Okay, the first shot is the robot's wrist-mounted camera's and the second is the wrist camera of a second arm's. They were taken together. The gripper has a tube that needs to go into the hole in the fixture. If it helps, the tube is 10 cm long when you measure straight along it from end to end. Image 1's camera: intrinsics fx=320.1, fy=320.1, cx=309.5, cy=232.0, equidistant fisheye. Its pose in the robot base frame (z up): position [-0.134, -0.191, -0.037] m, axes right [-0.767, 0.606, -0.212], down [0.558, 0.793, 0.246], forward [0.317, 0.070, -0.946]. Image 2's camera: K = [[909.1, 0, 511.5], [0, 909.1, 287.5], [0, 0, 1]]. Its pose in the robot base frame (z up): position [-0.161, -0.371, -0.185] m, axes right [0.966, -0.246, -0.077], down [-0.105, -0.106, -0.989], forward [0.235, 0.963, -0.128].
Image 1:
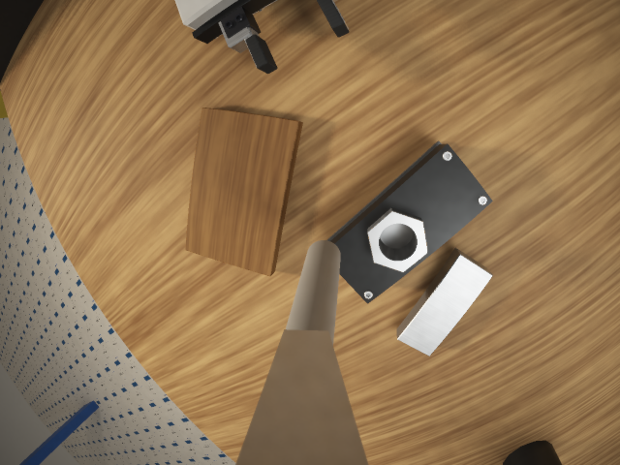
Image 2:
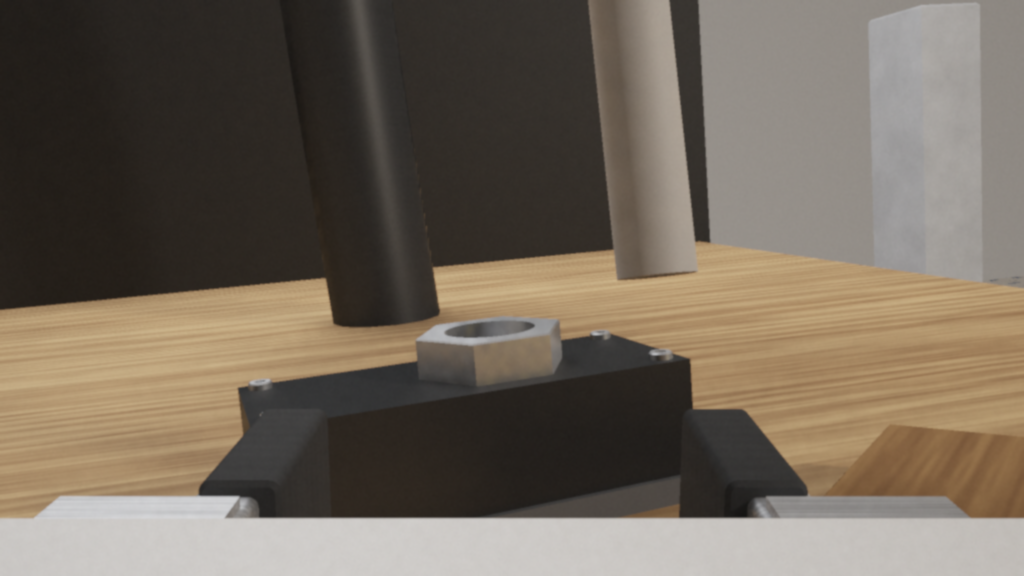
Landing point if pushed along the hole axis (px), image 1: (327, 249)
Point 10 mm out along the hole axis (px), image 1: (399, 247)
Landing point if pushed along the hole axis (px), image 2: (659, 323)

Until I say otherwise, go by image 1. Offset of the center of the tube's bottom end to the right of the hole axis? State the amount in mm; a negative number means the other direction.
-42.4

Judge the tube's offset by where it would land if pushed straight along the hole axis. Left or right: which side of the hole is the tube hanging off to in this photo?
left

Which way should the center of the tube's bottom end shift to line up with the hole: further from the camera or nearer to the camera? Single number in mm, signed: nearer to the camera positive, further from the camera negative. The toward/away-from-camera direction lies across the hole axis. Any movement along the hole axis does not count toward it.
+13.2

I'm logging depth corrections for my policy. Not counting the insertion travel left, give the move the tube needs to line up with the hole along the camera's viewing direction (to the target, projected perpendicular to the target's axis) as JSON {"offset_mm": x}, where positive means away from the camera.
{"offset_mm": -13.2}

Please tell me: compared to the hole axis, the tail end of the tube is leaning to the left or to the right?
Right

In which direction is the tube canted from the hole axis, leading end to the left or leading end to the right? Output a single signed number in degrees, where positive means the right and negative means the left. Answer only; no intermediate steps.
-6
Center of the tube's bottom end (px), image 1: (323, 255)
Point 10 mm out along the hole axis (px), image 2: (486, 291)
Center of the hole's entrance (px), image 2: (489, 328)
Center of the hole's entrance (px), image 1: (398, 242)
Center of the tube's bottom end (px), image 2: (657, 275)
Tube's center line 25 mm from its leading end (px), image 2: (646, 176)

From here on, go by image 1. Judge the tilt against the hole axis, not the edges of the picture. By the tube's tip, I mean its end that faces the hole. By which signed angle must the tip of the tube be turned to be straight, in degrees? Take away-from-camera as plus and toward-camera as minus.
+8°

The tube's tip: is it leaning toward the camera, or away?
toward
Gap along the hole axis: 12.0 mm

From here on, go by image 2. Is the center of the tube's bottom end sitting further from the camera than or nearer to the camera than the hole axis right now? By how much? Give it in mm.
Nearer, 9.1 mm

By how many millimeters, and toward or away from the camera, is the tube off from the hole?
9.1 mm toward the camera.

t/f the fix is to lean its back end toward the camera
true
